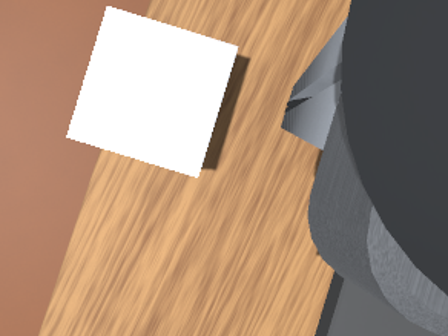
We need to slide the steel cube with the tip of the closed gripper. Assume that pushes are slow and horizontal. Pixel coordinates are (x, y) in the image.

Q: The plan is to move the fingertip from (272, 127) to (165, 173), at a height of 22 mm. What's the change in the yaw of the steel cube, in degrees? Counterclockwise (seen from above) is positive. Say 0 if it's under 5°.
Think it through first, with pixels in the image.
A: In the image, it goes mostly left.
The center of mass is at (149, 95).
The push's line passes below the center of mass.
Pushing left, below the center of mass, turns it clockwise.
Answer: -29
